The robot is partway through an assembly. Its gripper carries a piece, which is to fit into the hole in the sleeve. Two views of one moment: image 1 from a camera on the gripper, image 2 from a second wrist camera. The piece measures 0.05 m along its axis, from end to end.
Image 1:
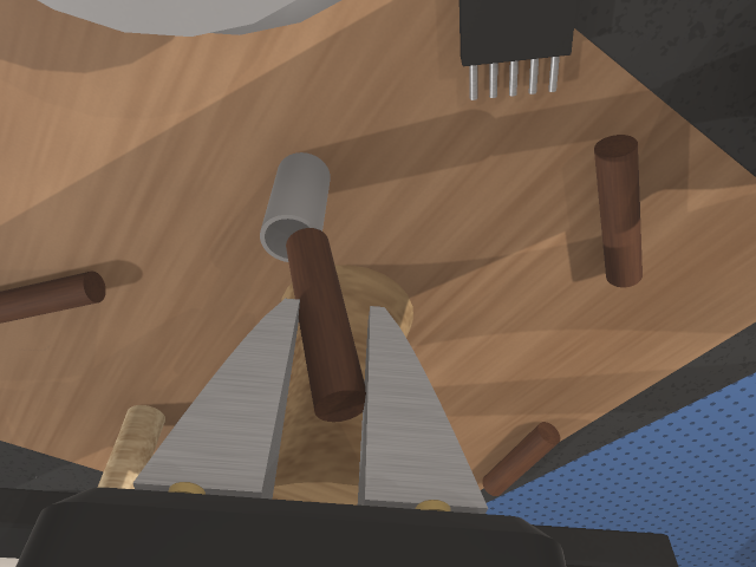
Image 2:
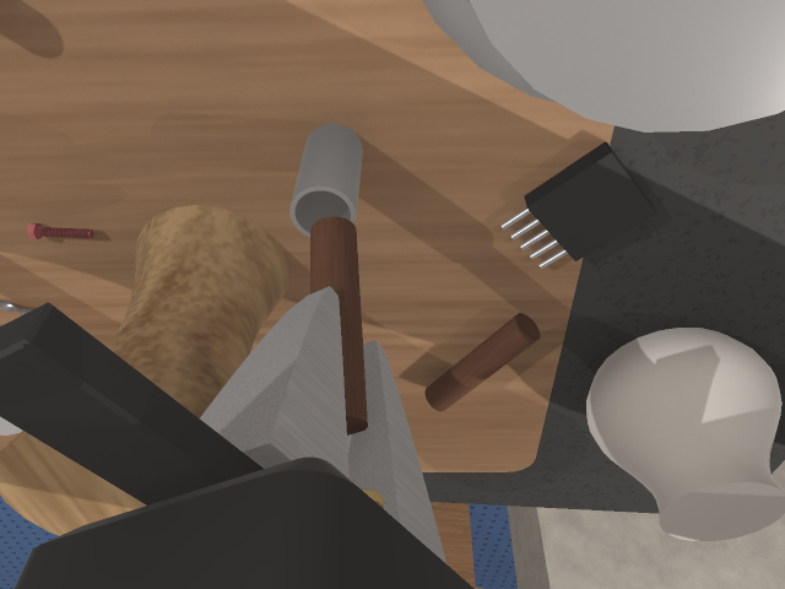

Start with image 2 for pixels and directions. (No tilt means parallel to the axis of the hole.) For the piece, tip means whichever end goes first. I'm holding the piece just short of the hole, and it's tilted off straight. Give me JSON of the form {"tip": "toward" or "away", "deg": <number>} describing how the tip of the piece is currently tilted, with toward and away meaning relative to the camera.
{"tip": "toward", "deg": 12}
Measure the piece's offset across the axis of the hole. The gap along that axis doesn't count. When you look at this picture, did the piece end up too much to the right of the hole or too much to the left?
right
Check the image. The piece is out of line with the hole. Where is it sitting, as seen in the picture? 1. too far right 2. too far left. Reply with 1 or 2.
1
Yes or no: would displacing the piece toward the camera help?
Yes
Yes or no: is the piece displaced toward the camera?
No
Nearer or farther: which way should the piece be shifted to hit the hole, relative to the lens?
Nearer
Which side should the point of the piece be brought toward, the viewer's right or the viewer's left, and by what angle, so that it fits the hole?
The viewer's right, 8°
